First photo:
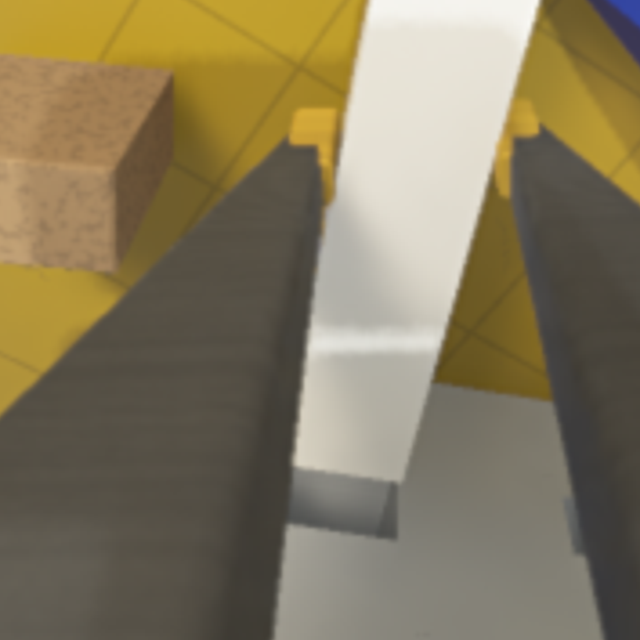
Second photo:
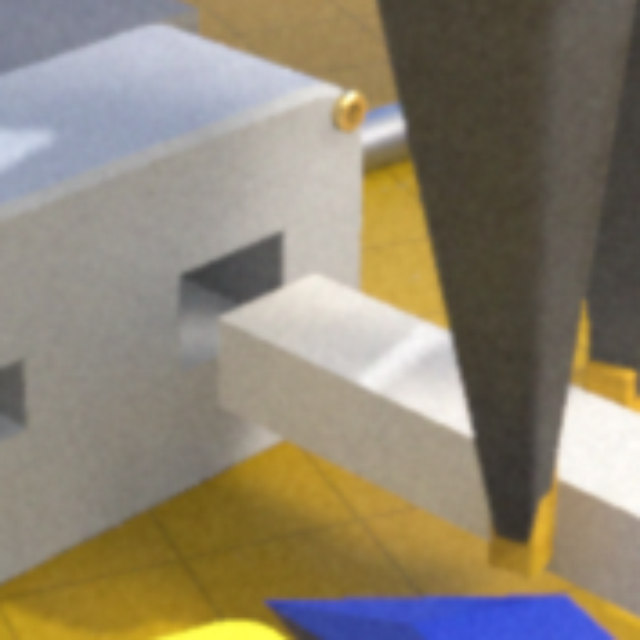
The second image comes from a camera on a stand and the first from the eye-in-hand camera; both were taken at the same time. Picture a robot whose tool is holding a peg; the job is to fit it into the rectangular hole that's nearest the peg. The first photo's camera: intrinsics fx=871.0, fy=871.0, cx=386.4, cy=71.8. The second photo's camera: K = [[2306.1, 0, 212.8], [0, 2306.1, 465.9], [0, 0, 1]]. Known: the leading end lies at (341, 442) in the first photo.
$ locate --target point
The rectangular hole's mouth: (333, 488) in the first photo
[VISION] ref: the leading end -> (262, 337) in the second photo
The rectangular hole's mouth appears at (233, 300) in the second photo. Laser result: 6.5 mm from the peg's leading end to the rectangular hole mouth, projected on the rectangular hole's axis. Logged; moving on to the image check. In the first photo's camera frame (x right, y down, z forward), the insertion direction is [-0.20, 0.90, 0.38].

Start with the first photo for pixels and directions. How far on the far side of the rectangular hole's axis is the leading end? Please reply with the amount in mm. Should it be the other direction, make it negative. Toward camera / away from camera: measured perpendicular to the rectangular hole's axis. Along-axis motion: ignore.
4.0
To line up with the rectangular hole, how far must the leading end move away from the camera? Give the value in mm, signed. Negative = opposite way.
-4.0
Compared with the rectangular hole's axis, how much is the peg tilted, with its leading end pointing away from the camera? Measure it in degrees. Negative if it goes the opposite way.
0.0
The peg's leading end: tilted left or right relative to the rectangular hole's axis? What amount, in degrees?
0.0°
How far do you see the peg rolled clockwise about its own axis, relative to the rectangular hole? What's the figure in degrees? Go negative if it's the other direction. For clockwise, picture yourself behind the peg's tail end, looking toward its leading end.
-0.1
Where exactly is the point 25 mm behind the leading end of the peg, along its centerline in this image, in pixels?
(368, 329)
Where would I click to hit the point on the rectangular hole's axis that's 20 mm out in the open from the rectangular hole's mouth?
(354, 400)
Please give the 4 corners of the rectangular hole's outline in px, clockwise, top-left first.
(275, 439), (397, 459), (397, 541), (262, 520)
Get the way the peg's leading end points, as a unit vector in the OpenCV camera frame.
[-0.20, 0.90, 0.38]
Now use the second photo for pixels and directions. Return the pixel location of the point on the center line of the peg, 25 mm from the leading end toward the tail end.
(380, 392)
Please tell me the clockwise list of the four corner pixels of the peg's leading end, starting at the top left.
(218, 319), (304, 280), (304, 353), (219, 394)
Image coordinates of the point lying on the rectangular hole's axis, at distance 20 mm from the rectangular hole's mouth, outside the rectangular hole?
(324, 343)
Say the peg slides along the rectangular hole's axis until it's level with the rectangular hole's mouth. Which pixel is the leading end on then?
(233, 323)
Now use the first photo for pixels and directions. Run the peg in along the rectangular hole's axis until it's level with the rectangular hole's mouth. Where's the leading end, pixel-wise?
(335, 469)
